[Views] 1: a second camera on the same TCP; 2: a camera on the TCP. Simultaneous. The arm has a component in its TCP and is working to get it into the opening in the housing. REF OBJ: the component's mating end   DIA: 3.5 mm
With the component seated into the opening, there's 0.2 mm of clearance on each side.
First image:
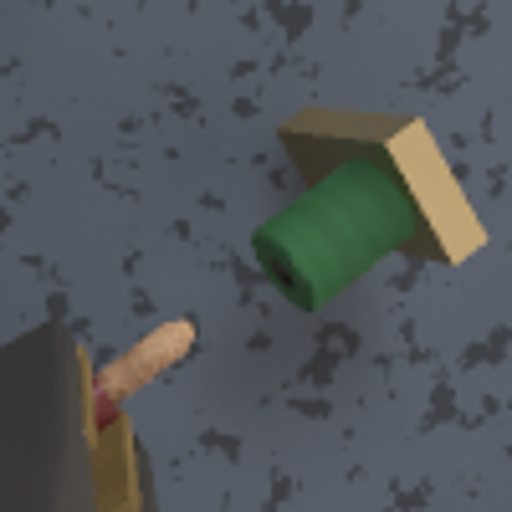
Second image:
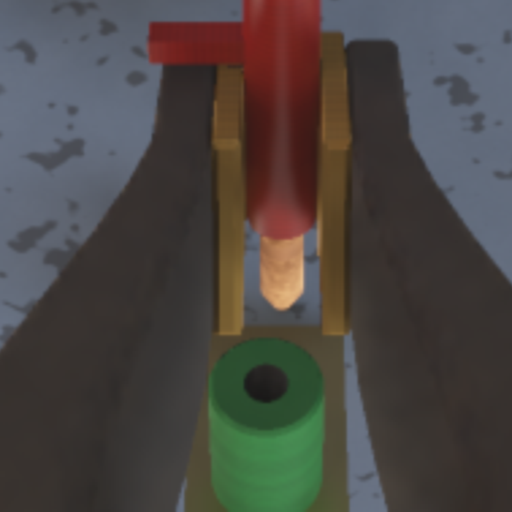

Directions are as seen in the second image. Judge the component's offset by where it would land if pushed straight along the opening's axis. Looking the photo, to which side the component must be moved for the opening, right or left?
Left
